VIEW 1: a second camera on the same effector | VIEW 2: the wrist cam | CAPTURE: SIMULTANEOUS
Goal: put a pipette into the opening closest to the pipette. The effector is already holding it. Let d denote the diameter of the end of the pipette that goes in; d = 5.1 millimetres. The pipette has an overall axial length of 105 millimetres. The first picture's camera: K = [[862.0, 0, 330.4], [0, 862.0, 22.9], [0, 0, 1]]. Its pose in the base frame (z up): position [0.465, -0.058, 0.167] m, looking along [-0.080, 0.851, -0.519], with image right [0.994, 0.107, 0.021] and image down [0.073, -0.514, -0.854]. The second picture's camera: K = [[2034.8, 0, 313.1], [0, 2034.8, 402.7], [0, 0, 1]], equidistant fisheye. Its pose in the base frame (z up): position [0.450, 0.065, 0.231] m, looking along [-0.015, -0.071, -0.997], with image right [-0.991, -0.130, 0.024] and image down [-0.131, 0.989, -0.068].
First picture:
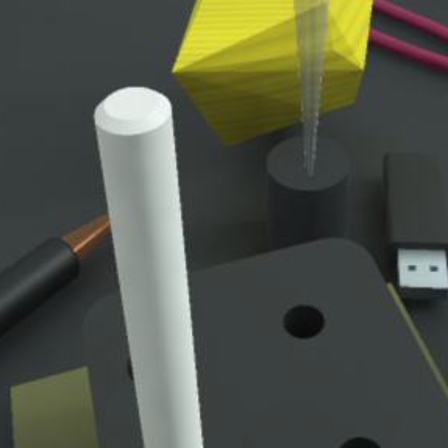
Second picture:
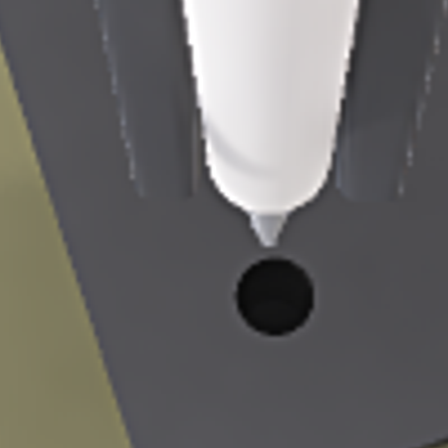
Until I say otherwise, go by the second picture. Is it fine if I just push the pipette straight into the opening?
Yes. It's lined up and straight, so guide it straight in.
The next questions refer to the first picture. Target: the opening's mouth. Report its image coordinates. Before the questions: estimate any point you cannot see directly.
[303, 321]
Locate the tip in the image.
[309, 173]
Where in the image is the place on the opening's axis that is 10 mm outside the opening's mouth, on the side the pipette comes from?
[304, 281]
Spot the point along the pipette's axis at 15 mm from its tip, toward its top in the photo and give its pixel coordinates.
[310, 93]
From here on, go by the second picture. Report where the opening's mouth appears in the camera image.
[275, 296]
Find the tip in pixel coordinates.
[268, 239]
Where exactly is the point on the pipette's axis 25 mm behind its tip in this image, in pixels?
[269, 181]
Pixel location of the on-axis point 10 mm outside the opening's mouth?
[275, 282]
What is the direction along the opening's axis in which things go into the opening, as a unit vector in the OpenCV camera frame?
[-0.02, 0.07, 1.00]
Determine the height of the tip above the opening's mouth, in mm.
34
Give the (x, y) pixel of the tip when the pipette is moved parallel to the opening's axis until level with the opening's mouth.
[267, 294]
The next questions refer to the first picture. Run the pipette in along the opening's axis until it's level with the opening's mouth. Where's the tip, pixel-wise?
[307, 322]
